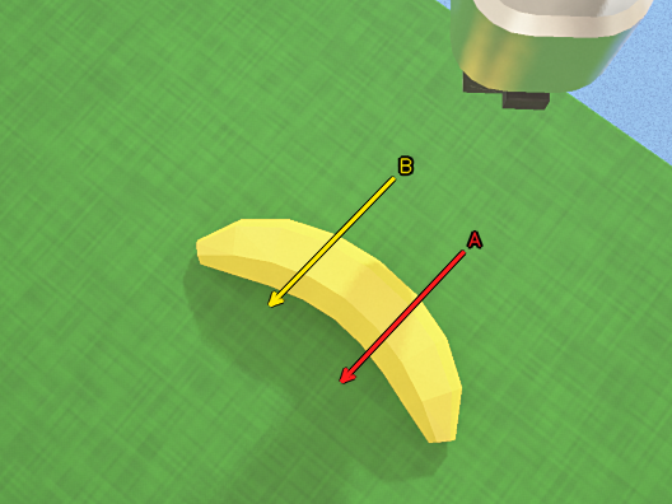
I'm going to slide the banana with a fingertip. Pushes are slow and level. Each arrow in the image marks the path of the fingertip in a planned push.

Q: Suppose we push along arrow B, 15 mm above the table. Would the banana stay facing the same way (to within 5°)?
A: No
